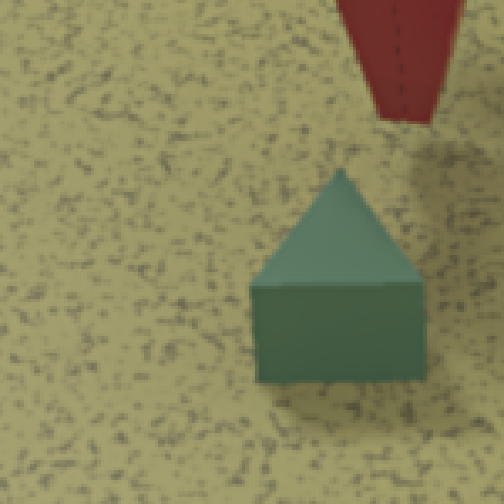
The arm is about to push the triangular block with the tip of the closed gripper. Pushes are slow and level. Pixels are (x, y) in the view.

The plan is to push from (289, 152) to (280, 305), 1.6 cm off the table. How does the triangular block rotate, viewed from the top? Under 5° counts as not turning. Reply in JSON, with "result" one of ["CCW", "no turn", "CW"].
{"result": "CCW"}
